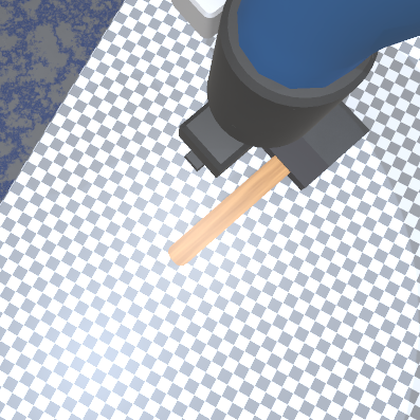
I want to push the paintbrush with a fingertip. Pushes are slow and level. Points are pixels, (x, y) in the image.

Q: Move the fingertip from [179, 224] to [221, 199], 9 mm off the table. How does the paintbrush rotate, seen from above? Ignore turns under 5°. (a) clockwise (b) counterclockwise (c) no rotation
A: c

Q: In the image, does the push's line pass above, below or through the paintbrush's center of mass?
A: Through it

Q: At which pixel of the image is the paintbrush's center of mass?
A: [280, 165]

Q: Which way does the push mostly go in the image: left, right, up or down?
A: right
